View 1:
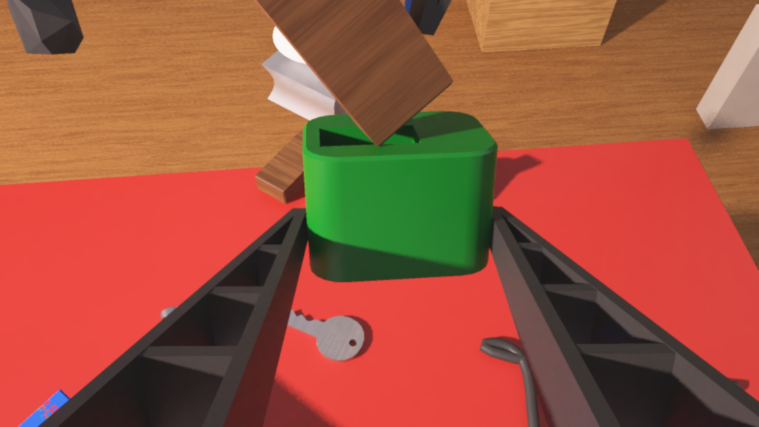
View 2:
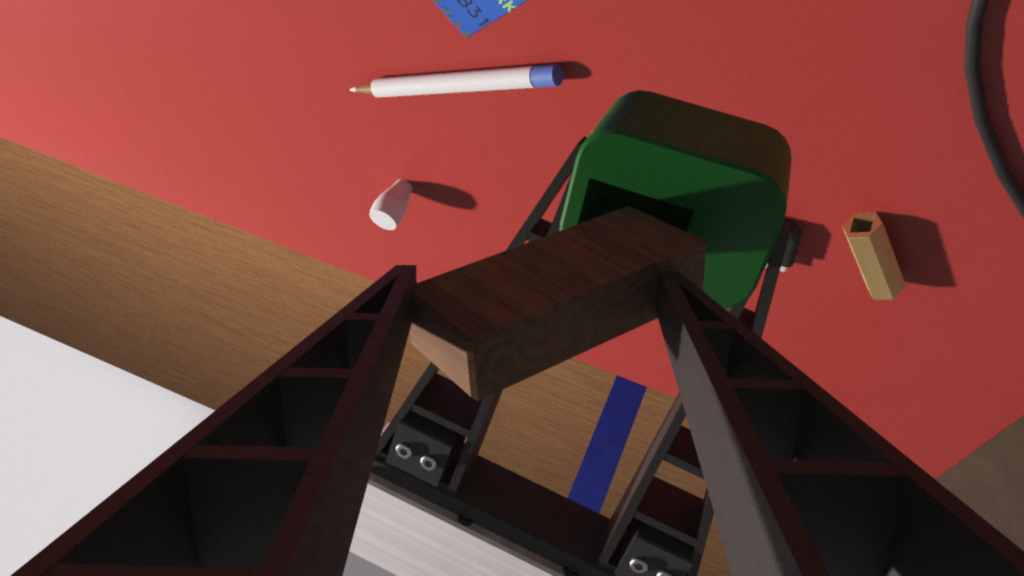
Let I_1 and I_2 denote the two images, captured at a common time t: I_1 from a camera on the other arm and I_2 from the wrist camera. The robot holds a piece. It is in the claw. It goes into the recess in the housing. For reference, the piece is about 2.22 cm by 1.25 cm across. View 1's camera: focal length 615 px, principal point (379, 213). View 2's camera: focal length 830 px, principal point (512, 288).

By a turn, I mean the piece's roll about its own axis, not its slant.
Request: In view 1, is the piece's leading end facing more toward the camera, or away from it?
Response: away
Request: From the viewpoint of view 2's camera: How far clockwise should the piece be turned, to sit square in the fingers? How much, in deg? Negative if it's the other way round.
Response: 6
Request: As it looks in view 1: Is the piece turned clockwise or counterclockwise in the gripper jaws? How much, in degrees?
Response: counterclockwise, 6°
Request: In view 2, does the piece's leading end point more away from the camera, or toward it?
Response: away
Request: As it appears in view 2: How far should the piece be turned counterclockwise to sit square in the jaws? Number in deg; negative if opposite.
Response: -6
